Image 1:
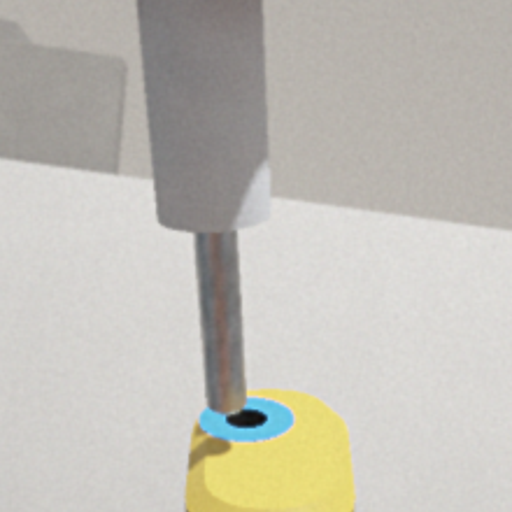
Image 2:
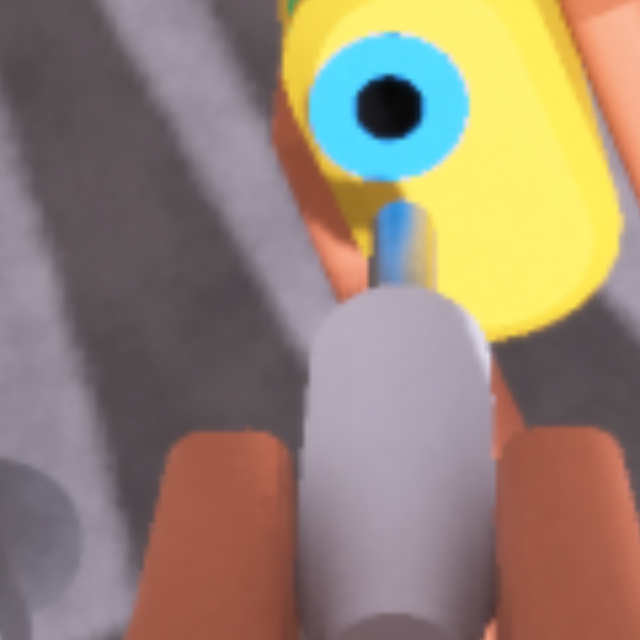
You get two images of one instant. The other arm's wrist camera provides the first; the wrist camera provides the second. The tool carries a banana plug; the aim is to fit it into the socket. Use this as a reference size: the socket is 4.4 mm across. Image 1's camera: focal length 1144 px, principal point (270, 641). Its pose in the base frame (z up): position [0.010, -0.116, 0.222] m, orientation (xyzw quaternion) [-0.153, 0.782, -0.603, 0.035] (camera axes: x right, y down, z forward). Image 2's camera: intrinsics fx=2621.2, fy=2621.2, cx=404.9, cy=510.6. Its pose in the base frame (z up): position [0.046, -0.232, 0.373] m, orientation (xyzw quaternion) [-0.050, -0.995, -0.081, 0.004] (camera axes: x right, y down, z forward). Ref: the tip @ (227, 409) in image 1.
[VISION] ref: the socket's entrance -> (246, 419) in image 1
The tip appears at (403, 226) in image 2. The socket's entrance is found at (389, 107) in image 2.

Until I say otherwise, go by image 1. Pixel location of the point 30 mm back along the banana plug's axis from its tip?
(203, 63)
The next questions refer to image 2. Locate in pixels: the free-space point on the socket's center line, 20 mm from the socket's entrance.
(405, 260)
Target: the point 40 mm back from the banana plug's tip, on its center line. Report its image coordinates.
(395, 581)
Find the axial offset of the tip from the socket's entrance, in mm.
4 mm
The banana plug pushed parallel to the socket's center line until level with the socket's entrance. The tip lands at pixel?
(400, 196)
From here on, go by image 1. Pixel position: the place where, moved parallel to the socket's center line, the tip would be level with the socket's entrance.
(228, 446)
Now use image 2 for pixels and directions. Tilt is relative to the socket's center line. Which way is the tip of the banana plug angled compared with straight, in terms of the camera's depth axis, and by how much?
Away from the camera, 2.3°
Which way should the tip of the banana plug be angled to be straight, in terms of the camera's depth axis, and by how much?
Toward the camera, 2.3°
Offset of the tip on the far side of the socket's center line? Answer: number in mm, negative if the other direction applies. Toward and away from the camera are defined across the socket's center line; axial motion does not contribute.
6
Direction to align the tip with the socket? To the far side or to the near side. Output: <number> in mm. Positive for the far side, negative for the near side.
-6
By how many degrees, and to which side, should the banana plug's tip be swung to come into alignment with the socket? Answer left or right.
3.2 degrees, left
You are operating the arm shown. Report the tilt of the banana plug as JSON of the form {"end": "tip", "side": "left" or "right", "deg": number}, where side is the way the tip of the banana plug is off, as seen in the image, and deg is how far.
{"end": "tip", "side": "right", "deg": 3.2}
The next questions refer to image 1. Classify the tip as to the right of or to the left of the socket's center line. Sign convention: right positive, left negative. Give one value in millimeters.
-2
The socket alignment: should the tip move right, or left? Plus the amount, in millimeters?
right, 2 mm
